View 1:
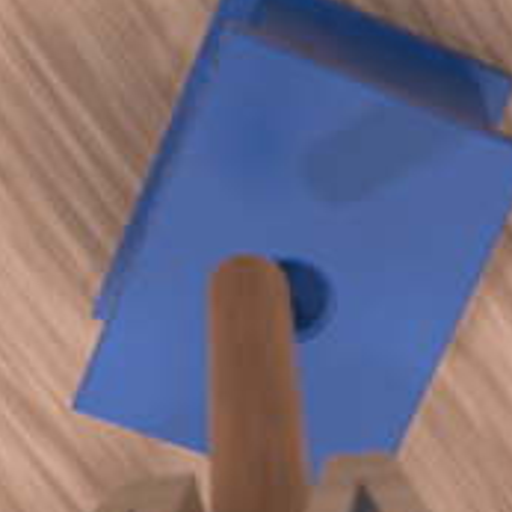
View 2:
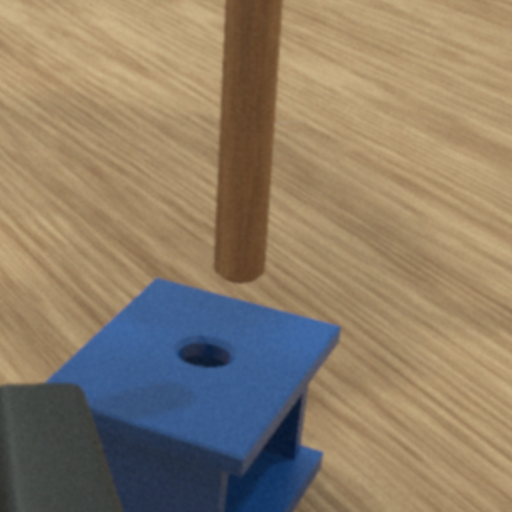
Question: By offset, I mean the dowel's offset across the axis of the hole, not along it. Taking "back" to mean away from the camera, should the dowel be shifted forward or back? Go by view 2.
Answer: back
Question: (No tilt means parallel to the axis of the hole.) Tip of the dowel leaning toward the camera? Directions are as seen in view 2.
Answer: No
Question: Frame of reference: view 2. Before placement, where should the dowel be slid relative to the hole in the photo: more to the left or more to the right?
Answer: It should be slid more to the left.
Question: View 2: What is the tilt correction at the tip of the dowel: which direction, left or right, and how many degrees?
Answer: Left, 2°
